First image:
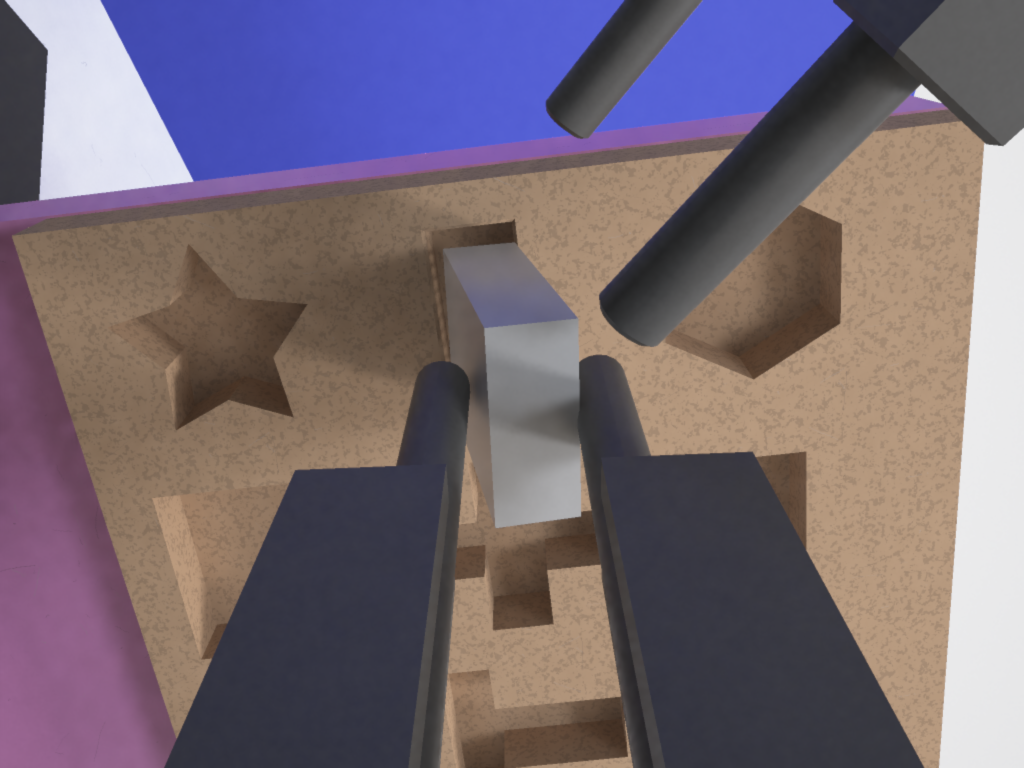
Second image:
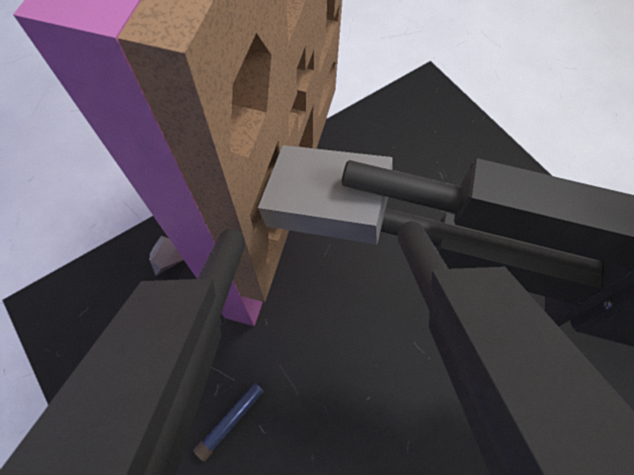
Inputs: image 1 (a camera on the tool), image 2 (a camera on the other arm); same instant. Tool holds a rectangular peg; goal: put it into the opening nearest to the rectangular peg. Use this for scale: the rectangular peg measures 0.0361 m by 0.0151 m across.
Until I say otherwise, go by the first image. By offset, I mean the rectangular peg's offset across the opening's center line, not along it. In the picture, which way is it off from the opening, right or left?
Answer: right

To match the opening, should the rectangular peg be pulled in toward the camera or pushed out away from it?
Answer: Pulled in

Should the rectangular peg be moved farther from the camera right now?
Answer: No

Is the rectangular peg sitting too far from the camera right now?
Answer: Yes

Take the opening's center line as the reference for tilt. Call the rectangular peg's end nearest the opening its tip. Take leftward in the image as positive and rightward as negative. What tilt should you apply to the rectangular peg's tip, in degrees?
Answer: -11°

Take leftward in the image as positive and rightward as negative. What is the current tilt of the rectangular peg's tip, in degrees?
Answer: 11°

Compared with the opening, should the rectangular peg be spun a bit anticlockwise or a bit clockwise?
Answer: anticlockwise
